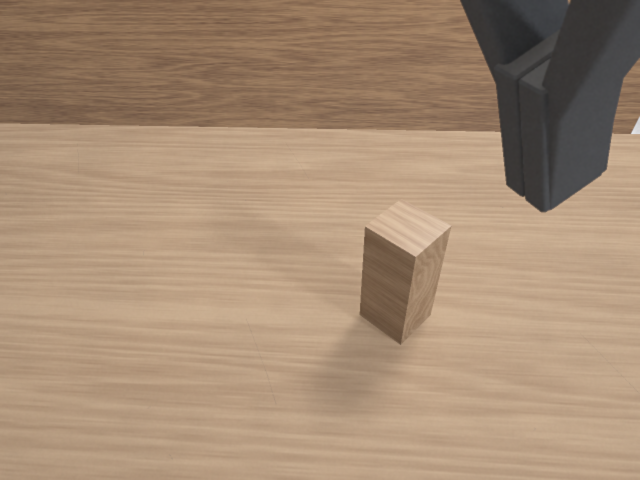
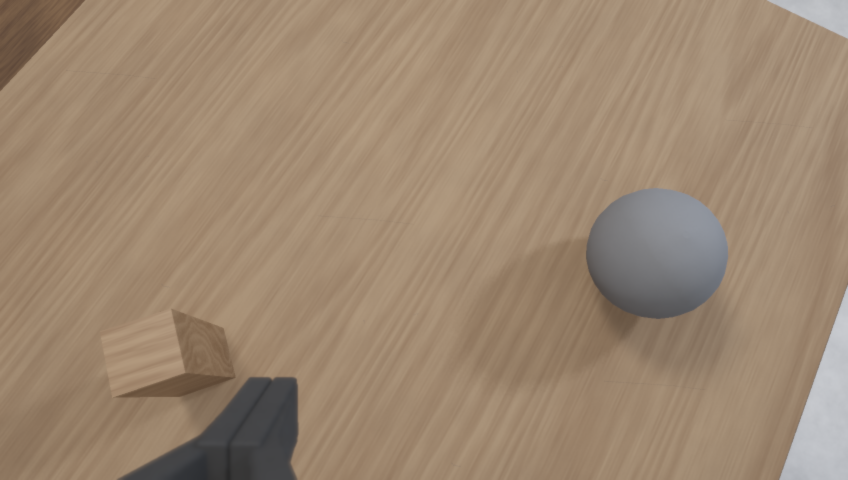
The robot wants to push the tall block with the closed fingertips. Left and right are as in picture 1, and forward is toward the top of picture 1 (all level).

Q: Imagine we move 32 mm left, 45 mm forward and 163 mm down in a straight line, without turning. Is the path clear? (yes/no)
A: no
